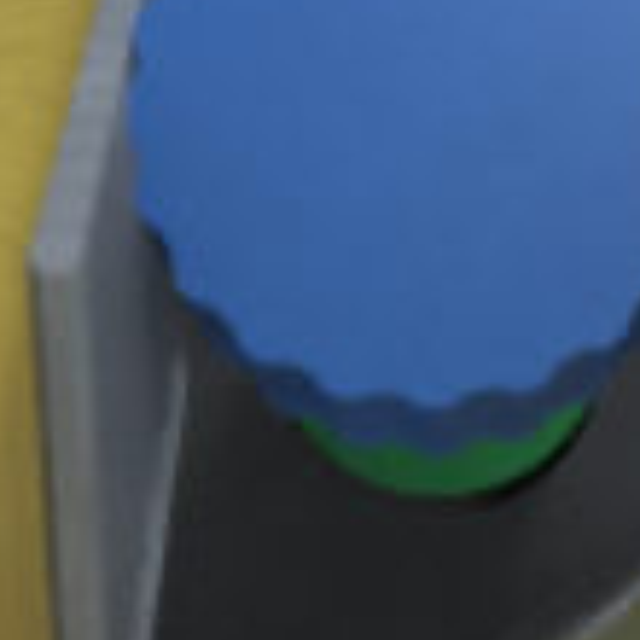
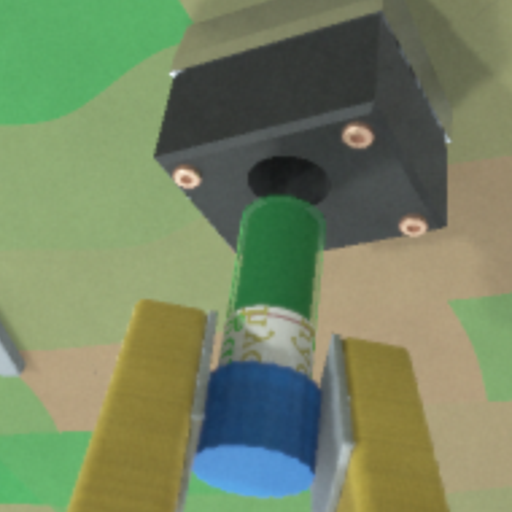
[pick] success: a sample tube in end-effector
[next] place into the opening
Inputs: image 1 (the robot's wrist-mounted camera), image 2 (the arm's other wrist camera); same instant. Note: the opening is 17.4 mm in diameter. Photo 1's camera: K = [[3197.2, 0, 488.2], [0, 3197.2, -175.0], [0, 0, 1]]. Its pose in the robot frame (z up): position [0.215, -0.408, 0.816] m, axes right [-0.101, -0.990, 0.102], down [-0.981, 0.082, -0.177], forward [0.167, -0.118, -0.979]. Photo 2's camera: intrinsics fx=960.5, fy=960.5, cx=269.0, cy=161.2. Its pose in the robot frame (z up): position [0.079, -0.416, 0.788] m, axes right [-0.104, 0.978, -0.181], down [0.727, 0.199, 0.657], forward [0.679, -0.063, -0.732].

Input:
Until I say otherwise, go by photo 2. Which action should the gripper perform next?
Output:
It's lined up and straight, so slide it straight in.
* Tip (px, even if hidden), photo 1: (438, 327)
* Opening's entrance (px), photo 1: (439, 348)
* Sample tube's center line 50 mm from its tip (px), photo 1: (426, 116)
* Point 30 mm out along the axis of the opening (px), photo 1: (434, 251)
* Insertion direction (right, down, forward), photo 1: [-0.01, 0.30, 0.95]
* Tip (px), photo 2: (284, 218)
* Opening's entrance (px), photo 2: (289, 183)
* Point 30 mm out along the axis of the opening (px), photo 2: (273, 308)
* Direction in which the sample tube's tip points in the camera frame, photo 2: [0.11, -0.76, 0.64]
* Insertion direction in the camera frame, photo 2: [0.11, -0.76, 0.64]
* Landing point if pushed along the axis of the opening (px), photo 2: (289, 182)
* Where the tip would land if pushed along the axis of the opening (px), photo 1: (440, 353)
